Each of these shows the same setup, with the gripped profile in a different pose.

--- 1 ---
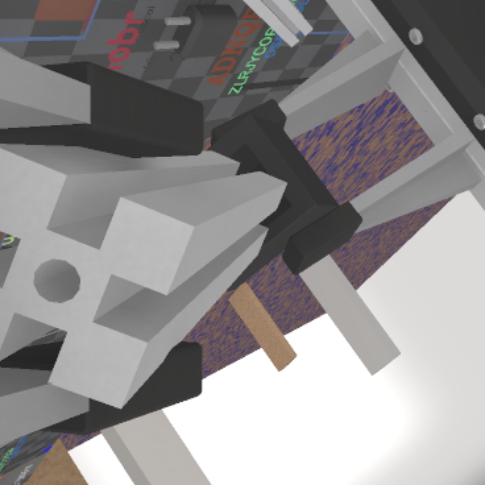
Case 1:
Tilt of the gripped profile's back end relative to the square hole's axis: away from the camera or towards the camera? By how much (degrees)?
towards, 16 degrees
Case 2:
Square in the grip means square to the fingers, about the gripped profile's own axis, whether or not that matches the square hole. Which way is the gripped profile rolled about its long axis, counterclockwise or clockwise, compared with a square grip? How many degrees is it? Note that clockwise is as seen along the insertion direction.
clockwise, 23 degrees
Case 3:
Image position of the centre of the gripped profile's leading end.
[235, 203]

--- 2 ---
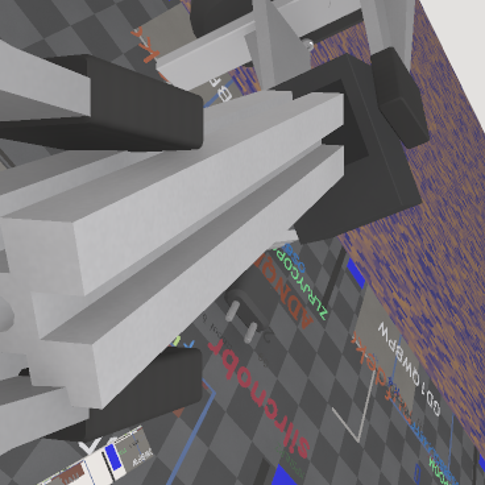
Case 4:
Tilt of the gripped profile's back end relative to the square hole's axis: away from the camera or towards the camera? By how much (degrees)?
towards, 9 degrees
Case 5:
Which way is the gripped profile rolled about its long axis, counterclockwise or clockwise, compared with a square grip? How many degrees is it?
clockwise, 4 degrees
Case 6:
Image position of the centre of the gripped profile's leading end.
[303, 133]

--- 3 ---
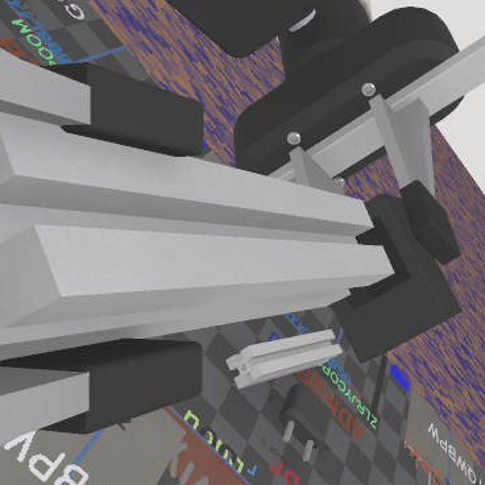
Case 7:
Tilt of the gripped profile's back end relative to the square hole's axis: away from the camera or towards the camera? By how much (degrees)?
towards, 1 degree
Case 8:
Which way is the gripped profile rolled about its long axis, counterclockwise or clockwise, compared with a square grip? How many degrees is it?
counterclockwise, 26 degrees
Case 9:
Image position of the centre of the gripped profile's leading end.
[343, 253]

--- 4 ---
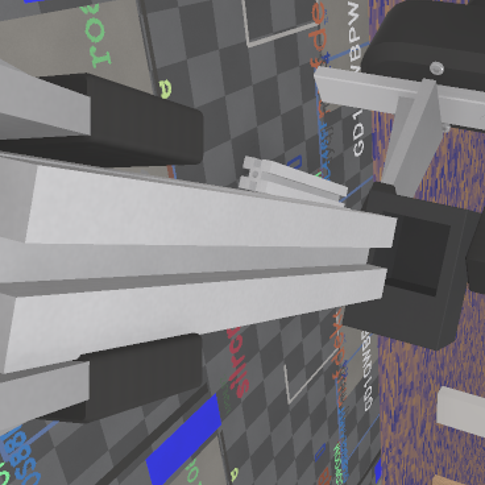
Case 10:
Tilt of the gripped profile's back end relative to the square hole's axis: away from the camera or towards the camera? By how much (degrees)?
0 degrees
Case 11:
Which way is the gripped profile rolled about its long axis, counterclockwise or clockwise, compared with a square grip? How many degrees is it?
clockwise, 12 degrees
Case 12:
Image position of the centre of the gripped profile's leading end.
[352, 249]

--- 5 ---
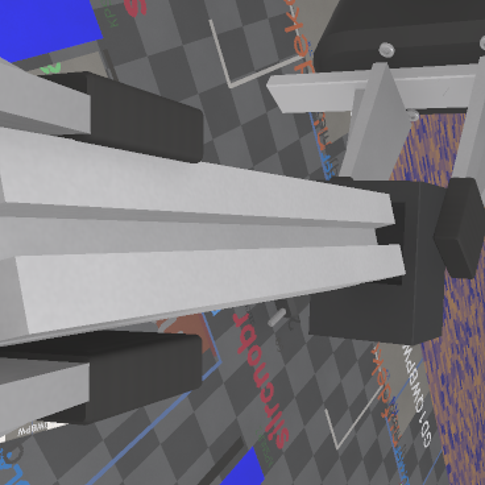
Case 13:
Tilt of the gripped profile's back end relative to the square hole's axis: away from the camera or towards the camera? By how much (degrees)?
towards, 3 degrees
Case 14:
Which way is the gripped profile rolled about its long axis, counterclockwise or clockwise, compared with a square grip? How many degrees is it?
counterclockwise, 12 degrees
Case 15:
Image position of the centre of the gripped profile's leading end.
[360, 242]

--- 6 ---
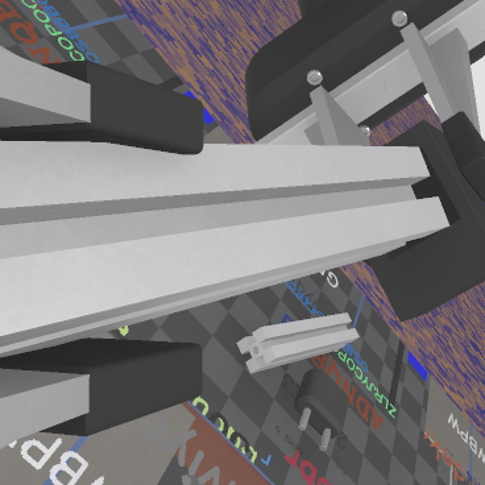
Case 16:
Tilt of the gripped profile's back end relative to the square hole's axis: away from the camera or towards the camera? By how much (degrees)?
away, 8 degrees
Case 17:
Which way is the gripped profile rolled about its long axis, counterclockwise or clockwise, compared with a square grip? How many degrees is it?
counterclockwise, 20 degrees
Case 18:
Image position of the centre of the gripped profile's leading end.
[399, 202]

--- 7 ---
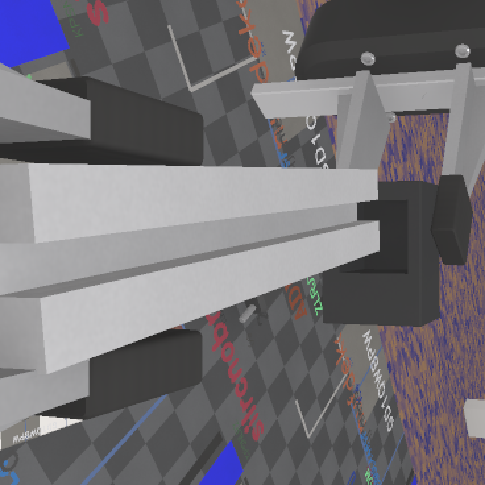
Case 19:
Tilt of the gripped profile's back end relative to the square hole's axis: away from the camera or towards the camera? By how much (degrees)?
towards, 2 degrees
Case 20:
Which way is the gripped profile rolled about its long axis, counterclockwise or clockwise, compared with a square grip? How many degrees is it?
0 degrees
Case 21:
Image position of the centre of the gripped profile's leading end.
[340, 210]

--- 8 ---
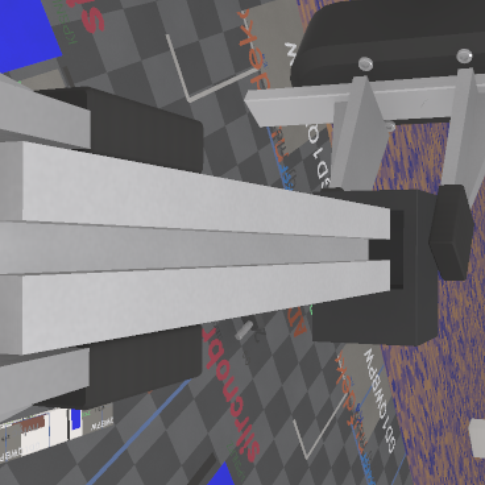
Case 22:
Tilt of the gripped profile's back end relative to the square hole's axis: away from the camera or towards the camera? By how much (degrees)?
0 degrees
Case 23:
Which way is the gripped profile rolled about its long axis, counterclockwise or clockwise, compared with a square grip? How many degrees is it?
0 degrees
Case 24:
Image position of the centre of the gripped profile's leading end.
[352, 249]
